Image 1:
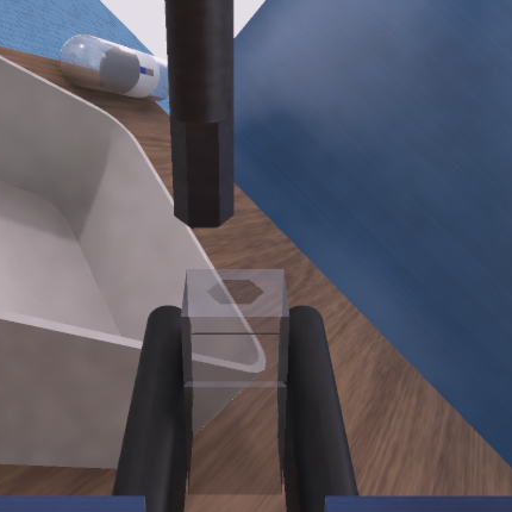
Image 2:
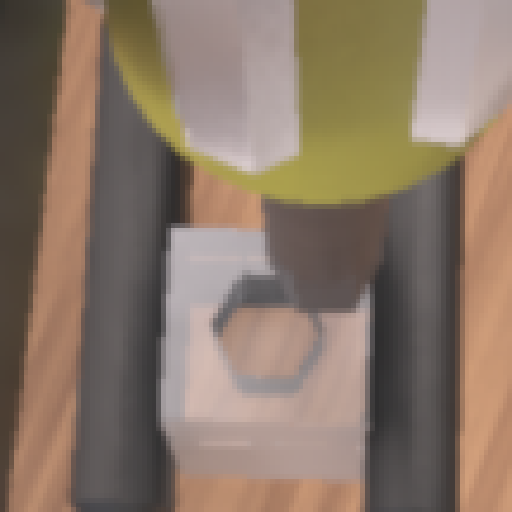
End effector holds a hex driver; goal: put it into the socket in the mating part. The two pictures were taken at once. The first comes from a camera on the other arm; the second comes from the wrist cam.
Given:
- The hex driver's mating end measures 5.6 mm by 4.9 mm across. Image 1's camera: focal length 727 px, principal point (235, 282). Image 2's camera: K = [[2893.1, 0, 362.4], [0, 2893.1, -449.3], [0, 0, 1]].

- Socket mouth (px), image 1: (235, 291)
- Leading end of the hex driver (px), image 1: (204, 218)
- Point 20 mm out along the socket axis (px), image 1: (235, 95)
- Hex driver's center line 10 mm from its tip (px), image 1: (201, 113)
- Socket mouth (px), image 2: (267, 324)
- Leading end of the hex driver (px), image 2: (325, 262)
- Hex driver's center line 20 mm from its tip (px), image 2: (324, 172)
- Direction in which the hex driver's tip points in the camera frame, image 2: [-0.01, 0.41, 0.91]
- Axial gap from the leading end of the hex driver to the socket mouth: 8.8 mm
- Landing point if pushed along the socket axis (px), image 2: (325, 294)
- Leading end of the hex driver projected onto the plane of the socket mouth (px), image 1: (206, 299)
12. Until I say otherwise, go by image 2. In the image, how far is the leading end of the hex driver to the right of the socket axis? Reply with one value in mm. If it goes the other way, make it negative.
3.0
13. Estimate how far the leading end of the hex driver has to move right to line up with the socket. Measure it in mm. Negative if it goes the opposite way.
-3.0
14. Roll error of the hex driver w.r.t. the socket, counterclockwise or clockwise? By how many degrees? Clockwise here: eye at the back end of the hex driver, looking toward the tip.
Counterclockwise, 2°
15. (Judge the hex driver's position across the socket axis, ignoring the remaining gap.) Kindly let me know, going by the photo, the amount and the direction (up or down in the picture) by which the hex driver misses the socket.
Up, 1.5 mm
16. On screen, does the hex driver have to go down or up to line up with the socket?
Down
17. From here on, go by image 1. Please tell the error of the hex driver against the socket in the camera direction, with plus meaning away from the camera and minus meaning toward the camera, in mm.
-1.5 mm
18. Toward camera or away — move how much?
1.5 mm away from the camera.
